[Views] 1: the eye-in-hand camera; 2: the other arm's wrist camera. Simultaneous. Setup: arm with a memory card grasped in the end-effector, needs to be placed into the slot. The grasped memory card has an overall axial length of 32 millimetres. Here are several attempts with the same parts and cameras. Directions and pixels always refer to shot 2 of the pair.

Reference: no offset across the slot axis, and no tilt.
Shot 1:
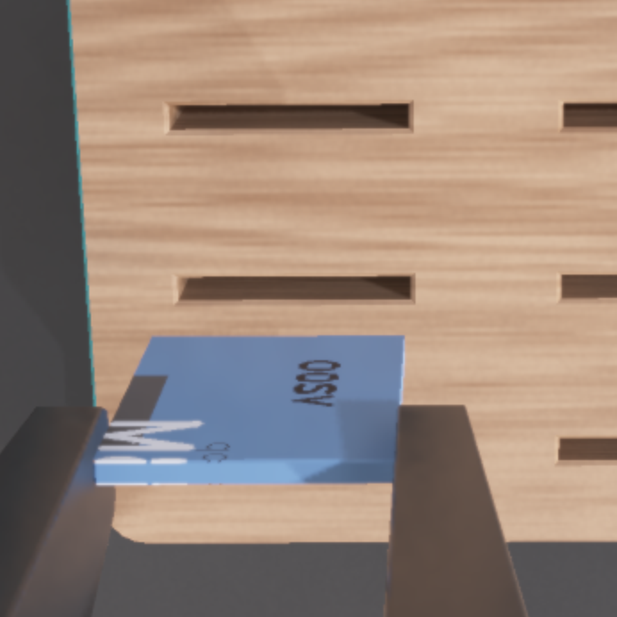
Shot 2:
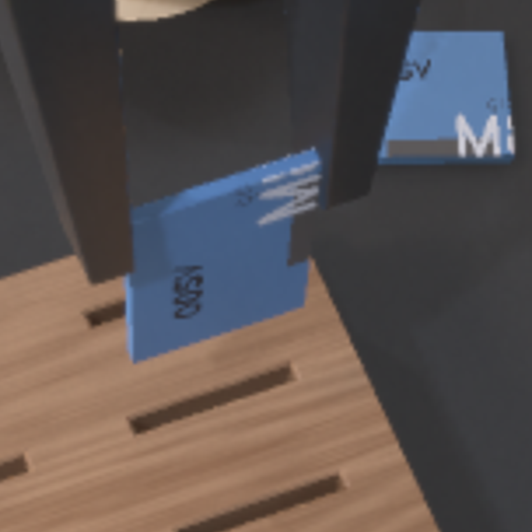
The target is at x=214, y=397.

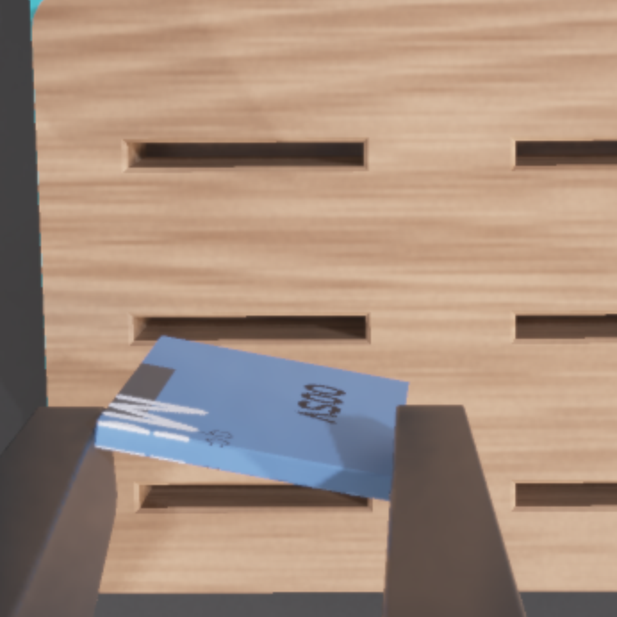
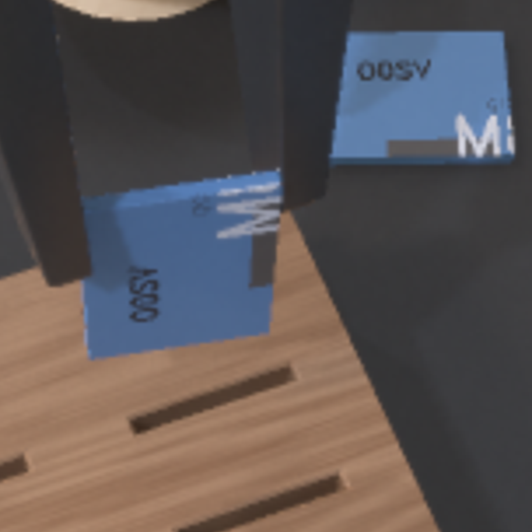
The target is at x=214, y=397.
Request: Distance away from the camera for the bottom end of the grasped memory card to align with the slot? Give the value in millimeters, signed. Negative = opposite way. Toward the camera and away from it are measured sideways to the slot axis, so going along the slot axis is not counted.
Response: 1.4

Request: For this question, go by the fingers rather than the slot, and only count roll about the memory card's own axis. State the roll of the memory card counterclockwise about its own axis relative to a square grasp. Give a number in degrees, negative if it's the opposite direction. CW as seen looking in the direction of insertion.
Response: -11

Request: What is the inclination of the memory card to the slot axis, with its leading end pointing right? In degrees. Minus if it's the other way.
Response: 0

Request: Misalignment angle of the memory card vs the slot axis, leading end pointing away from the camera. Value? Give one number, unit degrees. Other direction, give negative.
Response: -2

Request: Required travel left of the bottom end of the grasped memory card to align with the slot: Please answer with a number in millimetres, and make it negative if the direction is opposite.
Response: -5.0
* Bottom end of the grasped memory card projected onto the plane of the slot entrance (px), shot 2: x=178, y=405
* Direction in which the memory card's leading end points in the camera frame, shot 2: [-0.01, 0.35, 0.94]

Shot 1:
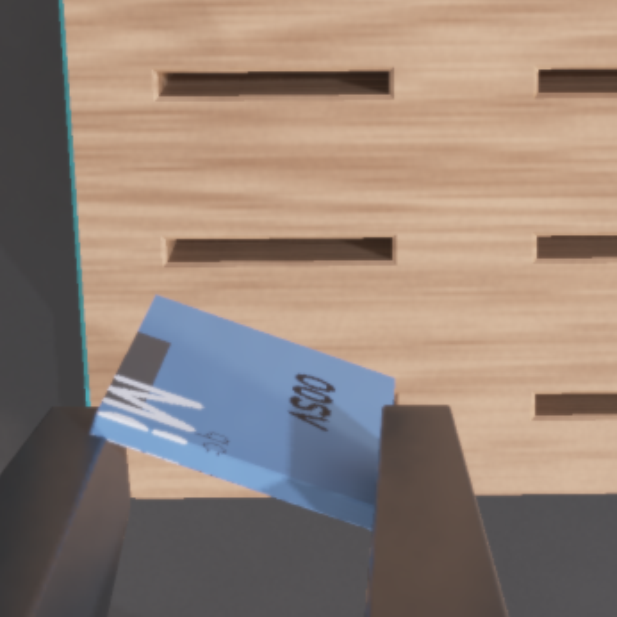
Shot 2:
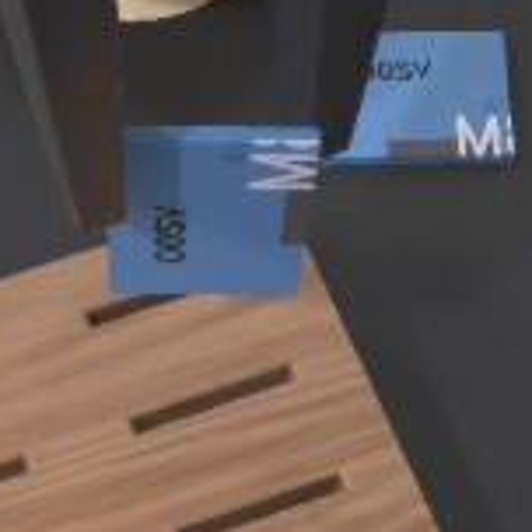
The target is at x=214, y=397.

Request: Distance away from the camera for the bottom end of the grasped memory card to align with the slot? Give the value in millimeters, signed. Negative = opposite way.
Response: -1.2

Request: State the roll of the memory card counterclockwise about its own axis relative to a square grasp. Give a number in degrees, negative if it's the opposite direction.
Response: -21

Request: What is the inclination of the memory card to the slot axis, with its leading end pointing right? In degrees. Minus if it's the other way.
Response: -1

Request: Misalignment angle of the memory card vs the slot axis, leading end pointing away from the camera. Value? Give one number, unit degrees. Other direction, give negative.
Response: 0

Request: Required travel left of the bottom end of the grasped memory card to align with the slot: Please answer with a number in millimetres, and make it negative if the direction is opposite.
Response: -1.8
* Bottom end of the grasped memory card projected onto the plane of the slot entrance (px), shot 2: x=201, y=389
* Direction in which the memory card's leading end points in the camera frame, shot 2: [-0.02, 0.32, 0.95]

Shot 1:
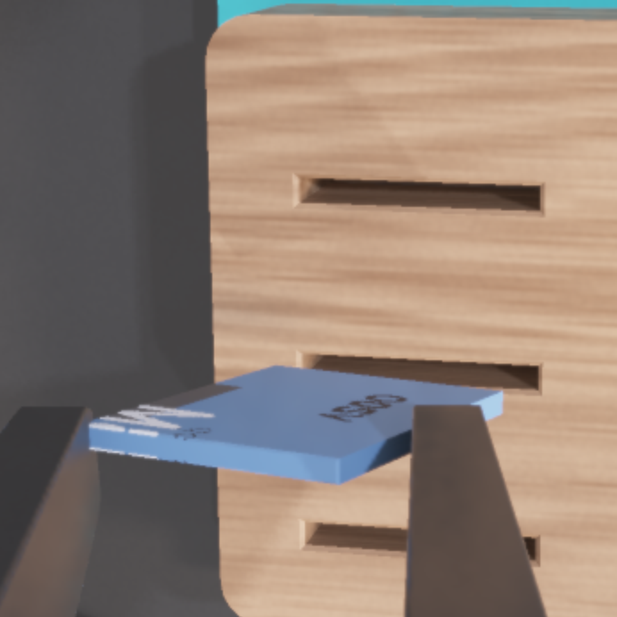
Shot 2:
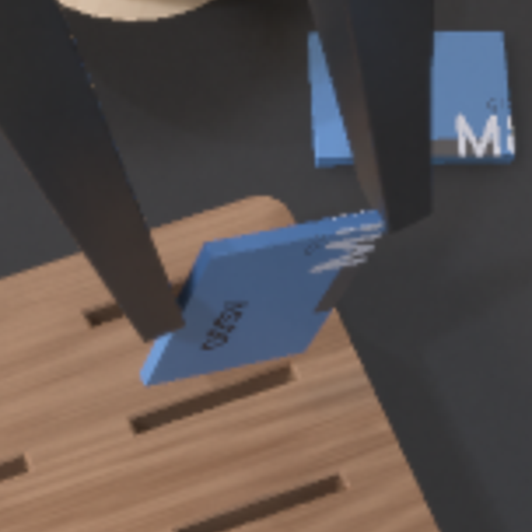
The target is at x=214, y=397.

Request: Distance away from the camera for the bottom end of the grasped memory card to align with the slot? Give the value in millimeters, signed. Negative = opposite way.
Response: 1.6

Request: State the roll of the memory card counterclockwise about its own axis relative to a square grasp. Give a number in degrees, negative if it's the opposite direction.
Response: -2

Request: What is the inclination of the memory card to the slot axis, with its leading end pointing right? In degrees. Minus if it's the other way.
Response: -15

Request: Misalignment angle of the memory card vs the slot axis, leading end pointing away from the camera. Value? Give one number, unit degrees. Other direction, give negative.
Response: -1

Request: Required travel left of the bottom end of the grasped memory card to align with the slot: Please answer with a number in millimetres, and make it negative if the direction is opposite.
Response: 1.1
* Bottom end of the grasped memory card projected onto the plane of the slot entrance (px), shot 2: x=221, y=408
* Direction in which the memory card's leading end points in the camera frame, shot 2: [-0.26, 0.31, 0.91]

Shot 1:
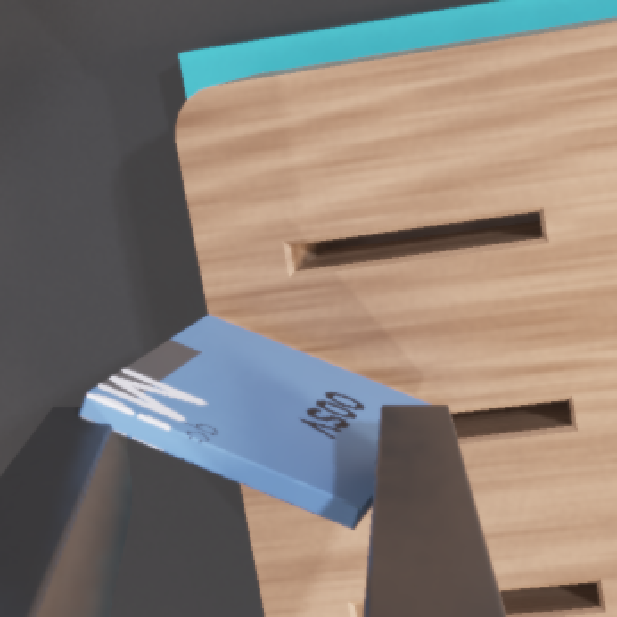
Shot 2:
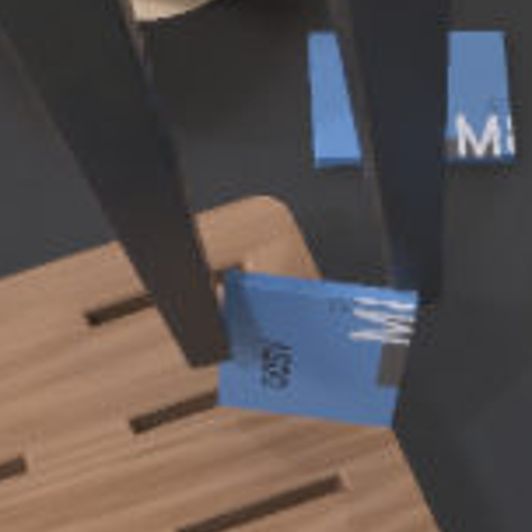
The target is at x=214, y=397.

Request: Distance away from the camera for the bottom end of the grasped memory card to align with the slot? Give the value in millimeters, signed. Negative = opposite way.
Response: 2.2

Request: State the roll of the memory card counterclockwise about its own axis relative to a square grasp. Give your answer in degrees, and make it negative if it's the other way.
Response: -20

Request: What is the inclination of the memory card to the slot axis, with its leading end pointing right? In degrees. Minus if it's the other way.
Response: 0

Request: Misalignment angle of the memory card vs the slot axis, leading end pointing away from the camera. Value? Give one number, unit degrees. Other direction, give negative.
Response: 0

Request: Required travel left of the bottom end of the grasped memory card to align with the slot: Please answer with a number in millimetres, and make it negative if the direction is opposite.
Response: 12.7
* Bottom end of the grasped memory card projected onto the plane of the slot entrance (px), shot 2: x=303, y=419
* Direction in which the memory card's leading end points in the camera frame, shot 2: [0.00, 0.32, 0.95]

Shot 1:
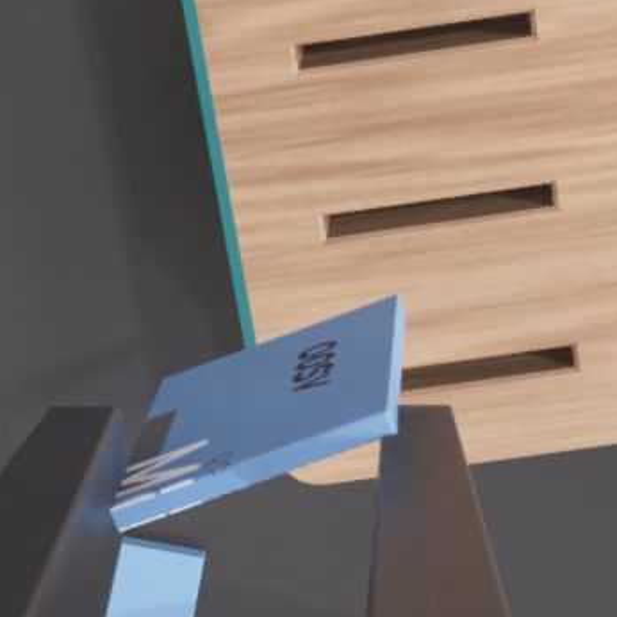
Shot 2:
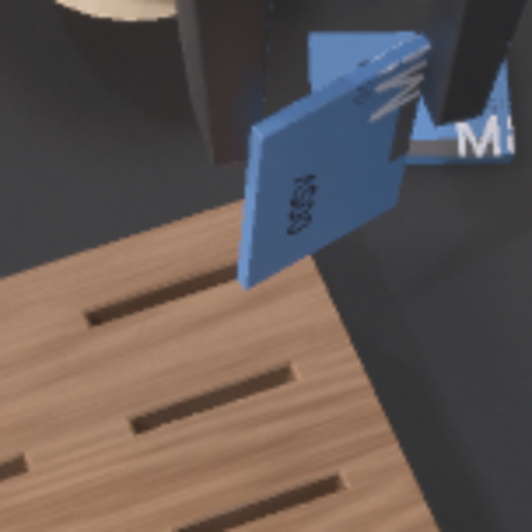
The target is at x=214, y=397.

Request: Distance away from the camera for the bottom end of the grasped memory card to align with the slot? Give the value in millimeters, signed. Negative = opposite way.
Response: -11.6

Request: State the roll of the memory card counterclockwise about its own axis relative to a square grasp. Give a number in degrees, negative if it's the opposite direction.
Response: 20

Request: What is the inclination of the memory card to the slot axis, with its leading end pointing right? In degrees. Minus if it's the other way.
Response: -1

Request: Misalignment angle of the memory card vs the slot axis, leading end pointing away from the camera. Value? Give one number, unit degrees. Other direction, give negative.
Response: -1

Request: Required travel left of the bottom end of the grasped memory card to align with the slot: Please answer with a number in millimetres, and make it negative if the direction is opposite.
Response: 12.1
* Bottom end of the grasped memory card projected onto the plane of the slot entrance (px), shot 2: x=305, y=332
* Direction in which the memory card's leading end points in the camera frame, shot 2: [-0.03, 0.33, 0.94]
